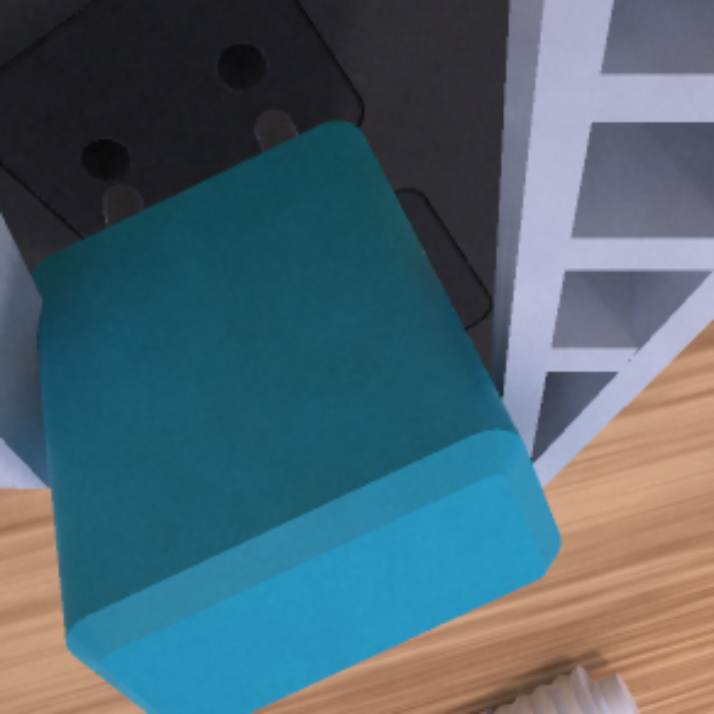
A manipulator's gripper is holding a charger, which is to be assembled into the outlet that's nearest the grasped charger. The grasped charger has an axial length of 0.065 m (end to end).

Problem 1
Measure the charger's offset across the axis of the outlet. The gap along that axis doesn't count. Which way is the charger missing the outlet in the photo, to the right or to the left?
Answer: It's missing it to the right.
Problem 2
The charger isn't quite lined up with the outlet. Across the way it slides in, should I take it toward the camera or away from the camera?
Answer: toward
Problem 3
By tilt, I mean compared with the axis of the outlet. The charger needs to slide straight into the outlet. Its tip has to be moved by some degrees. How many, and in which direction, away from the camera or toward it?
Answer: 5 degrees, toward the camera.
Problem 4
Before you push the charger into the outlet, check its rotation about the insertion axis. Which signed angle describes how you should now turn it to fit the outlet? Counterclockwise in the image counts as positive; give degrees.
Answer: +9°
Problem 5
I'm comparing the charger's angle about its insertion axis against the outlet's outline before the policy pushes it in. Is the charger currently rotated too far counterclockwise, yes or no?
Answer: No.
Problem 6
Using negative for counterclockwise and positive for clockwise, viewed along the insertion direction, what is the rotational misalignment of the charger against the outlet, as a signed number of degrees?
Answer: +9°
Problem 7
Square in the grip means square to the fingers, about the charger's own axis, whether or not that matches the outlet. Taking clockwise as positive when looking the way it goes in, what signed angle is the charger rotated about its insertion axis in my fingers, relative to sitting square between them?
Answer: -18°
